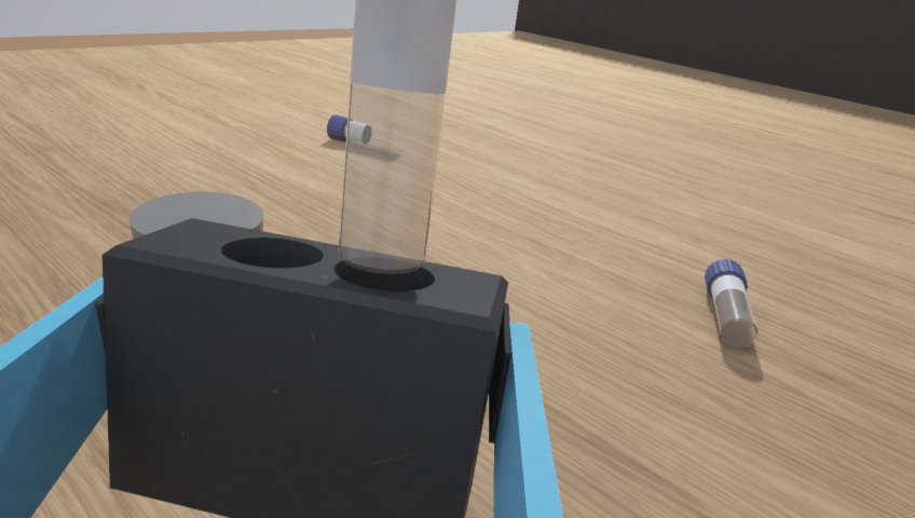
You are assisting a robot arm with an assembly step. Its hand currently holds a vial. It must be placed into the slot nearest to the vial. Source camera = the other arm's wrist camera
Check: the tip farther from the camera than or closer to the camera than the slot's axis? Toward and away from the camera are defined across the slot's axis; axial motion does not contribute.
Closer
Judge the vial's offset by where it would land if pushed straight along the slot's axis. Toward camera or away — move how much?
4.8 mm away from the camera.
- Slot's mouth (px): [384, 273]
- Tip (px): [381, 260]
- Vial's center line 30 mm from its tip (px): [399, 72]
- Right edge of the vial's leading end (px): [420, 264]
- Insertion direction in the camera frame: [-0.14, 0.94, 0.31]
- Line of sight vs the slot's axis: 71 degrees
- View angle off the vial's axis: 72 degrees
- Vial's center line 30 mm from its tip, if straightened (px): [402, 72]
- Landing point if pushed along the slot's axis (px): [379, 281]
